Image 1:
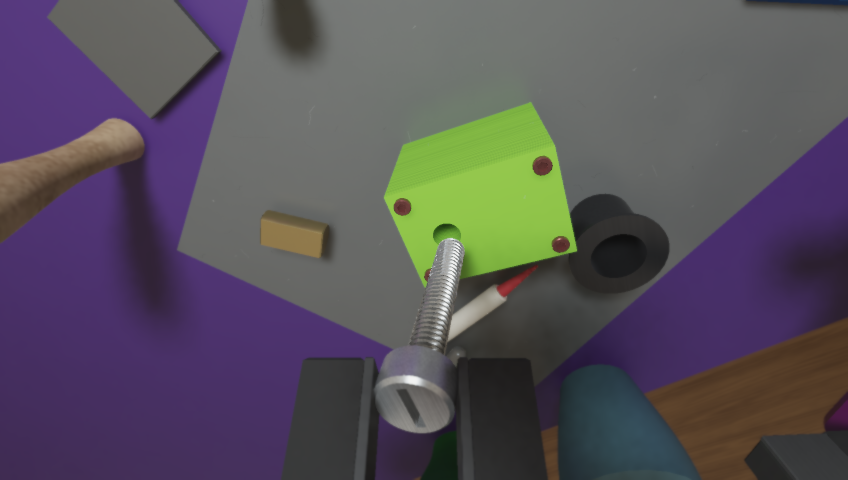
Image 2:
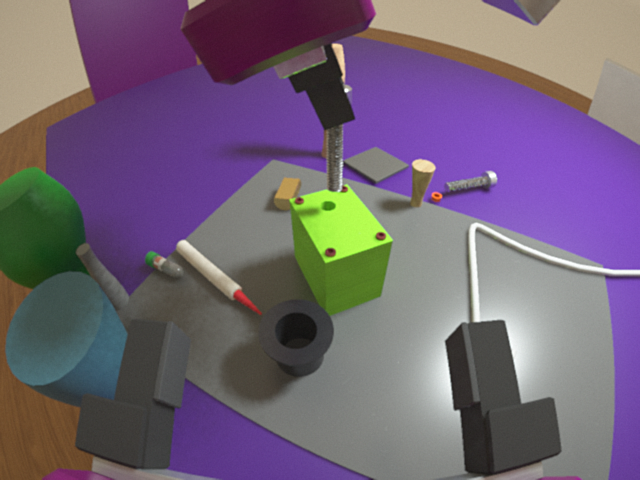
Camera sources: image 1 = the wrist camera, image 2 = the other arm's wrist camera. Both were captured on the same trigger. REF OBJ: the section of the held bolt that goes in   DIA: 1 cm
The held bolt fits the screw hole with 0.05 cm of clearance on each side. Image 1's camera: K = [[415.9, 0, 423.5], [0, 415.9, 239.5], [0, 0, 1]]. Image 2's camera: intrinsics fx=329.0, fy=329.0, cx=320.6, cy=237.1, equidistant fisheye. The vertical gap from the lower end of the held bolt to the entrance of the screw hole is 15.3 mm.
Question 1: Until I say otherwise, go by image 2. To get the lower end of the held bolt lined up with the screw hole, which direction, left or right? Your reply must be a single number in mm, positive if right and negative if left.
-4.0
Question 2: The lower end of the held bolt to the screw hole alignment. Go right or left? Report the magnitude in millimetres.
4.0 mm left
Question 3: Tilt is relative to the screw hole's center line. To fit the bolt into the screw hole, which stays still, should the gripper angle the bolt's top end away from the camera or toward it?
Angle the top end 6 degrees toward the camera.
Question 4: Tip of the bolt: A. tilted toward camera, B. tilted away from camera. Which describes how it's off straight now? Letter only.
A
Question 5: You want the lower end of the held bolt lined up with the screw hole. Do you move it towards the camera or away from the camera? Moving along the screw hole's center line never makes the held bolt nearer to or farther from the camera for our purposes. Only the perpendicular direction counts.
Away
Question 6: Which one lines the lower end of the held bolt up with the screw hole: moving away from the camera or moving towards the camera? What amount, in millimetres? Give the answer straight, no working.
1.7 mm away
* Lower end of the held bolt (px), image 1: [451, 249]
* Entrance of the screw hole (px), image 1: [446, 235]
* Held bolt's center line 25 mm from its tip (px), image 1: [440, 293]
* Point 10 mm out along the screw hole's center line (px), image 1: [446, 249]
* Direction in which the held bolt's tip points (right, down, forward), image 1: [0.19, -0.52, 0.83]
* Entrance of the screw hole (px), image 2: [328, 205]
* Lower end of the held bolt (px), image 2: [334, 189]
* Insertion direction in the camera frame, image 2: [0.01, 0.71, 0.70]
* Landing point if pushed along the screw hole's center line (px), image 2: [333, 207]
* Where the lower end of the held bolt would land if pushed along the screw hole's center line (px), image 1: [452, 227]
